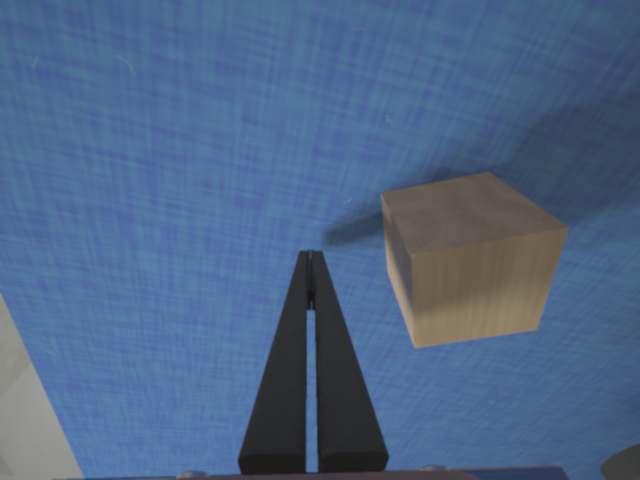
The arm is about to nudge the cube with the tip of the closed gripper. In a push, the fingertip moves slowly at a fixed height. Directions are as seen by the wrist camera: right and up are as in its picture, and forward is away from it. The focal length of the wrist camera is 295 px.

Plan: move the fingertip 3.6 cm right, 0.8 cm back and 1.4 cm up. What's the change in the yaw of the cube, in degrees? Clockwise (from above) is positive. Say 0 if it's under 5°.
19
